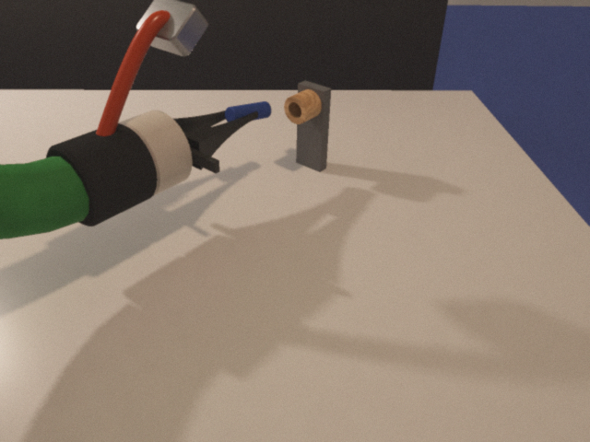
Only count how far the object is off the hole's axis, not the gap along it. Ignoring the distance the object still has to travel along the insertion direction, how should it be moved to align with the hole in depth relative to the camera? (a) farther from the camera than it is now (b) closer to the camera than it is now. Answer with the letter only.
b
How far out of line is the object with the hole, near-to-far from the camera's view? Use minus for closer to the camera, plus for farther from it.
+24.9 mm
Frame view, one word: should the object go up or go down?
down
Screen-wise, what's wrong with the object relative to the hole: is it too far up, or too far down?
It's too far up on the screen.
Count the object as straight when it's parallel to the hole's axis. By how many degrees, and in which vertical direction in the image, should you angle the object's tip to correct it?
9.6° up
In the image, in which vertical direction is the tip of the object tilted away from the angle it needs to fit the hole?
Down
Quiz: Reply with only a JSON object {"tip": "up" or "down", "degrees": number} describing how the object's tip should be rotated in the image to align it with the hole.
{"tip": "up", "degrees": 9.6}
